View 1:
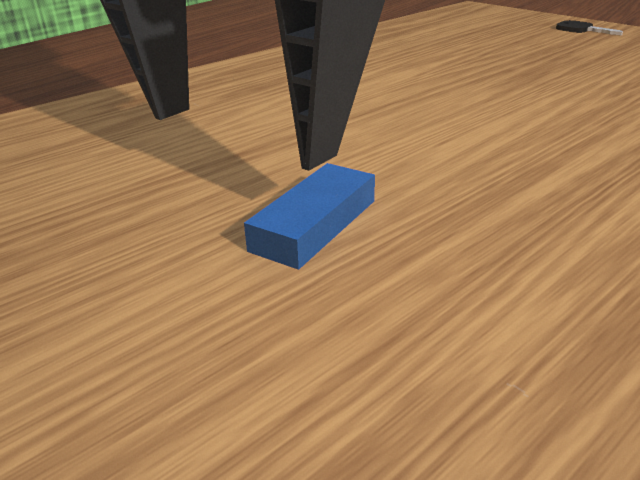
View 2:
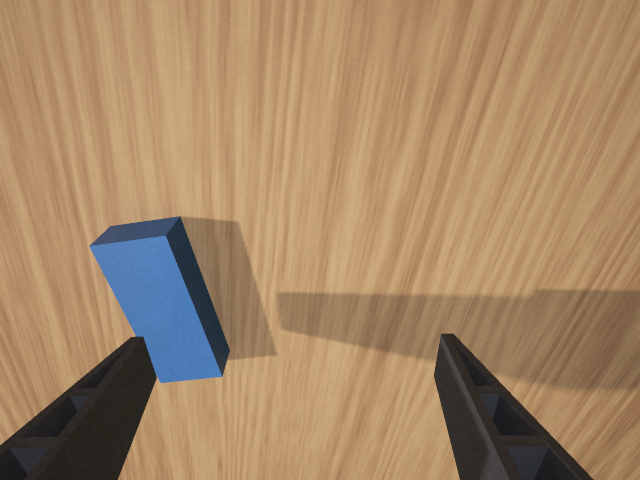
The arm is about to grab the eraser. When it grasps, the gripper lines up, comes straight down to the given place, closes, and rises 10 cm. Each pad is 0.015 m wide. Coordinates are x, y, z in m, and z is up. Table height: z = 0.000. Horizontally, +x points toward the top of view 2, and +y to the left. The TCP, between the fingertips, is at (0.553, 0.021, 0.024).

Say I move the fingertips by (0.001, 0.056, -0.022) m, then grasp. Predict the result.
It's held firmly, and lifts cleanly.

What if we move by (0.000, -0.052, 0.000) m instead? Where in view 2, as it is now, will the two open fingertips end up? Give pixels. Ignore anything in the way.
(346, 359) and (638, 357)

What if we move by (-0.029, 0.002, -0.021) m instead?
(187, 371) and (403, 369)

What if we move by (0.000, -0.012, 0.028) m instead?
(157, 460) and (534, 459)
